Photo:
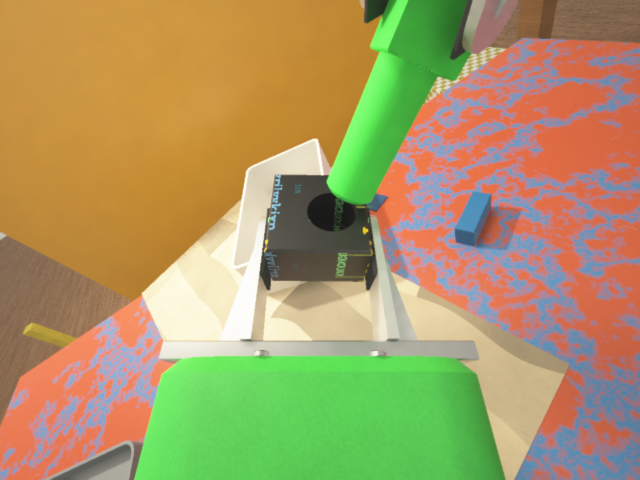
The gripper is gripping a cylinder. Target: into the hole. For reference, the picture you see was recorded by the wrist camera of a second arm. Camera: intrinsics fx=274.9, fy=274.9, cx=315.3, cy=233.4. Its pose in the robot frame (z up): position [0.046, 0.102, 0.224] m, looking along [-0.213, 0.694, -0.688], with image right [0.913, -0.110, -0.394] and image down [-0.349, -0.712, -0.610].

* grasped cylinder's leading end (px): [347, 193]
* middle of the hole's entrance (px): [332, 211]
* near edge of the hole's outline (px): [329, 231]
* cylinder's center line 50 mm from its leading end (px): [412, 57]
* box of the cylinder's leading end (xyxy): [330, 183, 365, 204]
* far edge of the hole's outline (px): [334, 192]
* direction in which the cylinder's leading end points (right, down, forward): [-0.34, 0.77, 0.54]
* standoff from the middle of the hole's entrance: 3.9 mm
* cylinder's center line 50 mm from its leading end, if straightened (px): [366, 61]
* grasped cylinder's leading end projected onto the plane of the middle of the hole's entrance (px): [347, 200]
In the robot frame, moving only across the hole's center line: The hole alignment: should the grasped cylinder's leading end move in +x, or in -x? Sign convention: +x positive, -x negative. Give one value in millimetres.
-6.9
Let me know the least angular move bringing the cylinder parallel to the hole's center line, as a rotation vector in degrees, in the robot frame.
[15, -22, -10]
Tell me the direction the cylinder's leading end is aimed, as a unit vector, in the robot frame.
[-0.69, -0.14, -0.71]
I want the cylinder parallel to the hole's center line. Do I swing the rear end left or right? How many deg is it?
left, 17°
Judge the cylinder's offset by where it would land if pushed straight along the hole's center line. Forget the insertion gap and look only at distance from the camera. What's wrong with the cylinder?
Too far from the camera.
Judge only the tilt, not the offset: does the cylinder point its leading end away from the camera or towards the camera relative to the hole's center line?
towards
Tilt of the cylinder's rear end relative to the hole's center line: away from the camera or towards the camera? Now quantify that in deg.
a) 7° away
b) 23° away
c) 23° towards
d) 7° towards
b
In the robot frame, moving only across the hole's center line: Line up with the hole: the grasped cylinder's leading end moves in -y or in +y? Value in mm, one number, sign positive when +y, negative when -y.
-5.1
